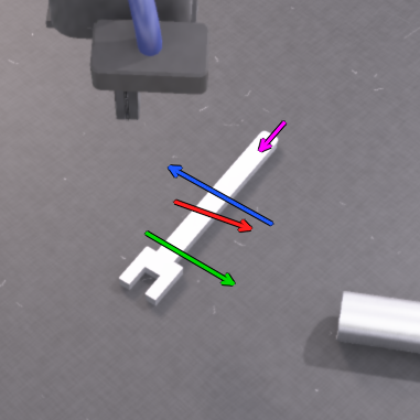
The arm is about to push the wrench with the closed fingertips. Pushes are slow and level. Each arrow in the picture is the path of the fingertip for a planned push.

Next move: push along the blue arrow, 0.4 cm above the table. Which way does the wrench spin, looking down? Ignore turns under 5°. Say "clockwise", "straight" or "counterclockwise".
counterclockwise
